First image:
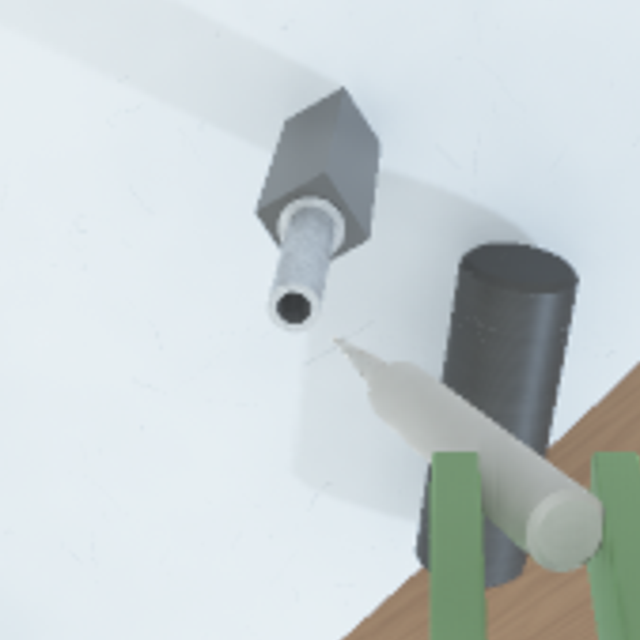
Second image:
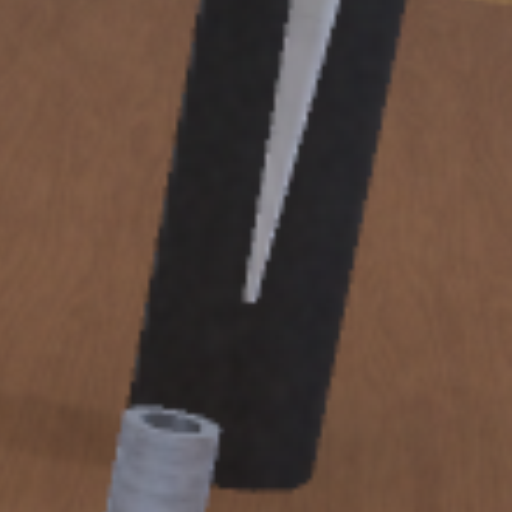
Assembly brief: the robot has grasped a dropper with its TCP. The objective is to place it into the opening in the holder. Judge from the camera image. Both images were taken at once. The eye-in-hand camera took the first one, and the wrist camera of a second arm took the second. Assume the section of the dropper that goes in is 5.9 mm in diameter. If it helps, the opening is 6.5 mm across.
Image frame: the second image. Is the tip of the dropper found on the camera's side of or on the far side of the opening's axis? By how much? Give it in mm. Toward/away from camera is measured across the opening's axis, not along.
6.0 mm to the far side
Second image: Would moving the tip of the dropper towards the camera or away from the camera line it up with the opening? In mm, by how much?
6.0 mm towards
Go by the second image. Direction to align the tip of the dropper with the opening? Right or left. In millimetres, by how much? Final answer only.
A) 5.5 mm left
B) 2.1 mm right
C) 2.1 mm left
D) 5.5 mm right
A
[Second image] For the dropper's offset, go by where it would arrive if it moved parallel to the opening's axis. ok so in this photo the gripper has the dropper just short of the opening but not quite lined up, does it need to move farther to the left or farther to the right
farther to the left
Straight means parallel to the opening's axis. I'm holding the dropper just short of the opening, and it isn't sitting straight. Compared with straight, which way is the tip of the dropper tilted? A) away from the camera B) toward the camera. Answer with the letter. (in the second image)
B
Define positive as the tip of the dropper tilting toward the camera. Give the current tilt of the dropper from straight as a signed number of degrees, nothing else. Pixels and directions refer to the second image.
21
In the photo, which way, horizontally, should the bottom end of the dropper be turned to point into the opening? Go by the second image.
Right
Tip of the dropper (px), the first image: (334, 337)
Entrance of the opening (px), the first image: (293, 308)
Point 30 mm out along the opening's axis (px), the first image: (278, 379)
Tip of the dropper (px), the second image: (248, 302)
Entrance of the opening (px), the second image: (171, 422)
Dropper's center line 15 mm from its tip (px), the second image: (280, 159)
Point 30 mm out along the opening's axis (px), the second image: (224, 133)
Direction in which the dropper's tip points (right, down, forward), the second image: [-0.22, 0.97, -0.09]
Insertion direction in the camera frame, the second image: [-0.17, 0.95, 0.27]
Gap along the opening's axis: 12.3 mm
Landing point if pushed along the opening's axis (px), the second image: (227, 417)
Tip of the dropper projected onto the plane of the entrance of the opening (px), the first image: (338, 309)
